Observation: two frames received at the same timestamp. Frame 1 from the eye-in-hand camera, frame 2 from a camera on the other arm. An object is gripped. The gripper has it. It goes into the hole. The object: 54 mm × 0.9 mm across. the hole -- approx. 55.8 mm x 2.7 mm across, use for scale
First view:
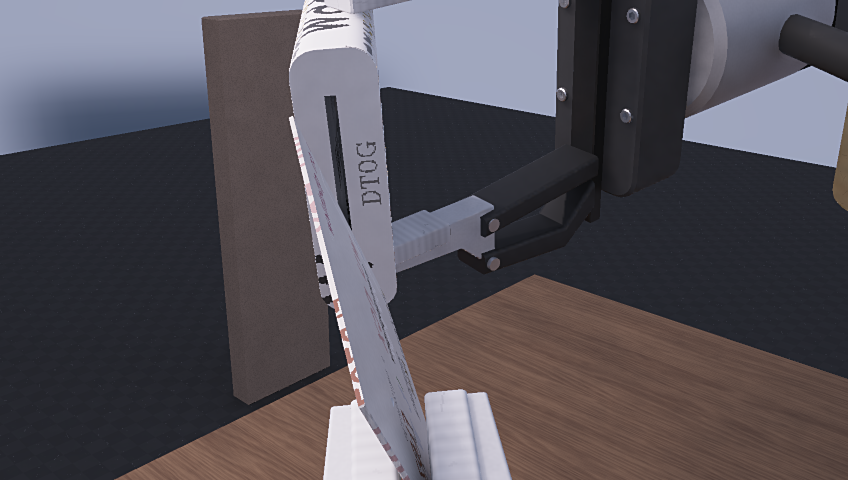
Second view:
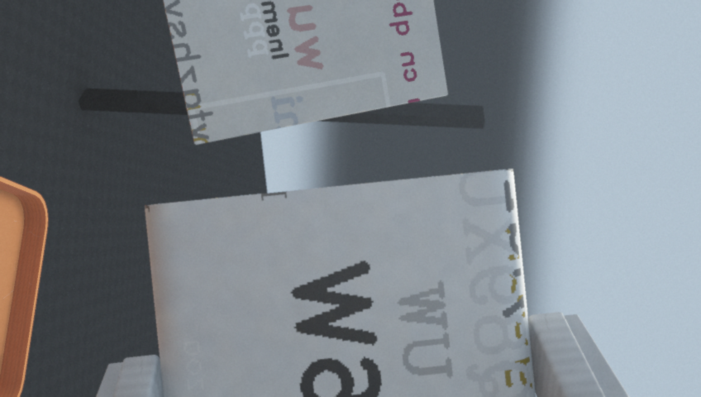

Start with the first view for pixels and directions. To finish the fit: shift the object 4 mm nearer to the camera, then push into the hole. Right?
No. That move goes the wrong way. Tilt the object's tail end 10° to the left and 4° nearer to the camera, pivoting on its tip. Roll it 17° clockwise, as seen from its tail end. Move the object 4 mm further from the camera. Then push it straight in.
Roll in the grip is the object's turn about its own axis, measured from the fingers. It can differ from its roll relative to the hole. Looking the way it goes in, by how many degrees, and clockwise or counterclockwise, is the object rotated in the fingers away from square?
It's rotated 17° counterclockwise away from square.
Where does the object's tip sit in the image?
[340, 213]
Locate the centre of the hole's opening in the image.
[343, 203]
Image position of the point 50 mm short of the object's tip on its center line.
[382, 356]
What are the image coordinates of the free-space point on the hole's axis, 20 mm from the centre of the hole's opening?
[342, 243]
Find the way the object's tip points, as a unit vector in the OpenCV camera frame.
[-0.24, -0.54, 0.81]
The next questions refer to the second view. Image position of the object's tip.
[328, 118]
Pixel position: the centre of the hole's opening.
[313, 189]
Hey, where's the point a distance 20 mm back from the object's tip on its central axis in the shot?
[310, 17]
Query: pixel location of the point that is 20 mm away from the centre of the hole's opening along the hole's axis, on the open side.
[303, 90]
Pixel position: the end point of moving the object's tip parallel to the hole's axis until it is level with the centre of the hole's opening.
[335, 187]
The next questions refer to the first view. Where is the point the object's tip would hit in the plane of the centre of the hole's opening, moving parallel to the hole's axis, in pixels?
[341, 186]
